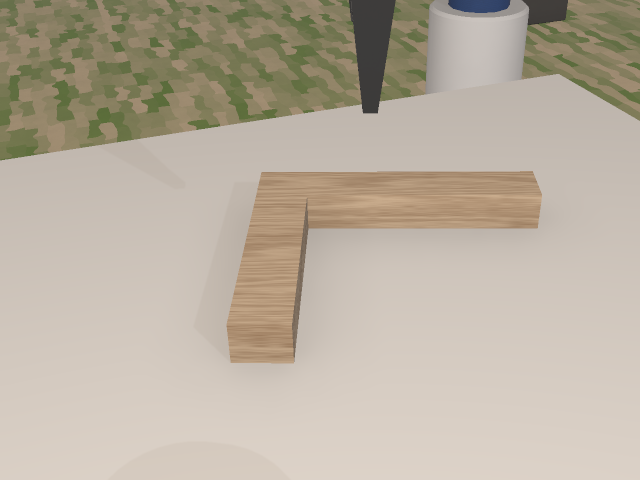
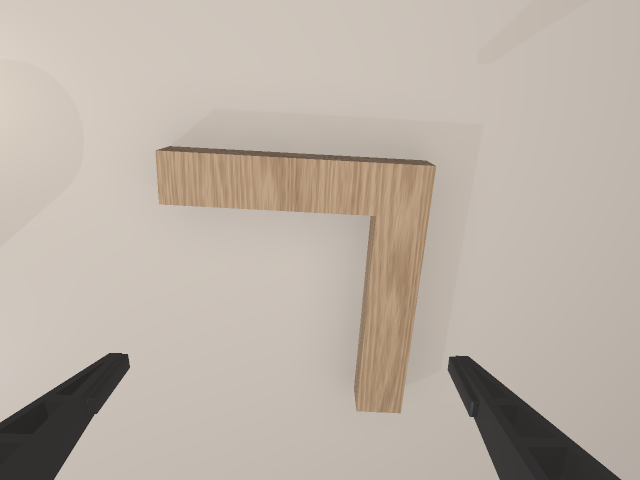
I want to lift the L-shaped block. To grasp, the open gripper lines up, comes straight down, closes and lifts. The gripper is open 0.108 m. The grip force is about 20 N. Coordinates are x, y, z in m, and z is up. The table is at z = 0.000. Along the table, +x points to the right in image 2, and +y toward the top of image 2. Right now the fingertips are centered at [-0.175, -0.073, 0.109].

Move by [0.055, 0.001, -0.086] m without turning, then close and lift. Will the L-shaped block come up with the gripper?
No.
